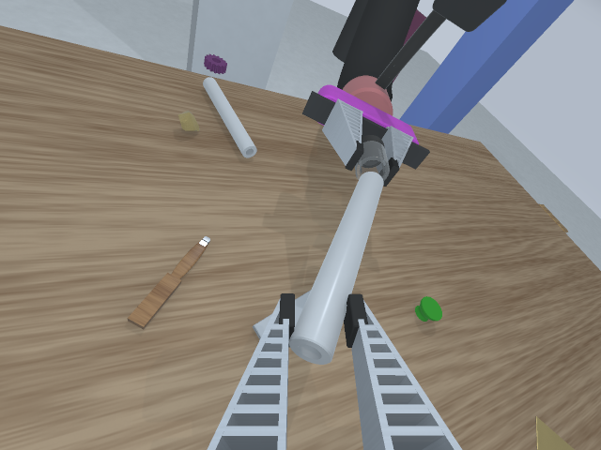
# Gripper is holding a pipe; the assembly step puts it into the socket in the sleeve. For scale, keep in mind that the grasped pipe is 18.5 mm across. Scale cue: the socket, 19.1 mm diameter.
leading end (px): x=371, y=182
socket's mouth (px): x=372, y=171
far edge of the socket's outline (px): x=373, y=181
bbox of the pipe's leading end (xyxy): [358, 171, 383, 193]
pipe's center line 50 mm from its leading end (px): x=357, y=221
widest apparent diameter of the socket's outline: 25 px
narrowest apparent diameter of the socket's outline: 21 px
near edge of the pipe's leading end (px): x=369, y=171
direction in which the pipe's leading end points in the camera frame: [0.36, -0.60, 0.72]
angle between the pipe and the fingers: 22 degrees
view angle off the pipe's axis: 30 degrees
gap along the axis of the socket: 13.8 mm
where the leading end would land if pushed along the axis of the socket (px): x=369, y=173

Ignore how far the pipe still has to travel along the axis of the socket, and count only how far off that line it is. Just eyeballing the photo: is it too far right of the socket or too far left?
It's too far left.

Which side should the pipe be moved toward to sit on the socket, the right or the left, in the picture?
right

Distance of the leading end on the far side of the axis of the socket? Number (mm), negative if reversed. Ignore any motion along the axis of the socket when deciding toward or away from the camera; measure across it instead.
0.9

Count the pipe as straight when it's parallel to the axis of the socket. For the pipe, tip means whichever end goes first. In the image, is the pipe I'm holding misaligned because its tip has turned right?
Yes

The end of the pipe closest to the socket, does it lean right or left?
It leans right.

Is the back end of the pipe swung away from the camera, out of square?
No

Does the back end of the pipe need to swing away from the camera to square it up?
Yes
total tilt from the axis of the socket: 14 degrees
